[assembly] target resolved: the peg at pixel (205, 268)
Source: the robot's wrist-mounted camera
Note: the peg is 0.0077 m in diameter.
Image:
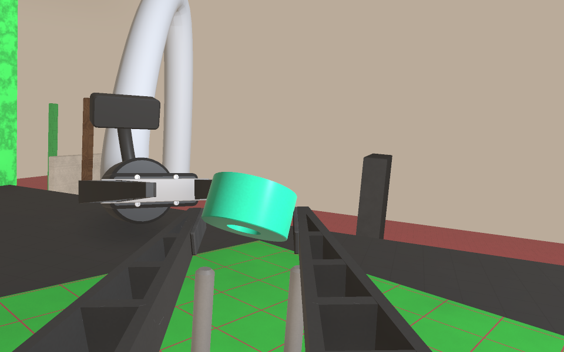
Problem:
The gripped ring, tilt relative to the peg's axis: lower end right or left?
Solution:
left
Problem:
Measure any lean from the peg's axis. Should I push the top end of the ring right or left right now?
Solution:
Left
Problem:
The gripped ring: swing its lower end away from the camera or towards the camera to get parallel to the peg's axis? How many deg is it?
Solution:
22 deg away
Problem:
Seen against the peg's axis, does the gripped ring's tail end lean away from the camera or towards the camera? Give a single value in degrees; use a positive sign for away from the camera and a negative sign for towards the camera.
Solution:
22
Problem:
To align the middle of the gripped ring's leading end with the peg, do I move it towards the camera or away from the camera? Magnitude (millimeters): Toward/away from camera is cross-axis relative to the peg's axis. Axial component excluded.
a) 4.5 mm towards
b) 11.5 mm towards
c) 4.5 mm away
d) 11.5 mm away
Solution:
c
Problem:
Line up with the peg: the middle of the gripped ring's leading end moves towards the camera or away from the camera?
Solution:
away
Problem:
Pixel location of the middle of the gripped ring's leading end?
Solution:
[244, 229]
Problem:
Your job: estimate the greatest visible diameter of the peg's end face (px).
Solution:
12
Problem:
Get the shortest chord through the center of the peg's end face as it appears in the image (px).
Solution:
4
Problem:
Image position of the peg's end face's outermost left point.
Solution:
[199, 268]
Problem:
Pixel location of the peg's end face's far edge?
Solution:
[205, 266]
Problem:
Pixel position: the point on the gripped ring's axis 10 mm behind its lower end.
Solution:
[250, 205]
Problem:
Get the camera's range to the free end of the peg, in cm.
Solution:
18.3 cm
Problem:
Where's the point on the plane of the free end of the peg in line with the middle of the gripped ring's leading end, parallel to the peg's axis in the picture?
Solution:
[240, 273]
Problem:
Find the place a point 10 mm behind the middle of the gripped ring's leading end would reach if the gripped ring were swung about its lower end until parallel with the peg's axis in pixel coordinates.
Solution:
[245, 204]
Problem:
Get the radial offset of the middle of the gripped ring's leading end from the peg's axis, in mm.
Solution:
14.9
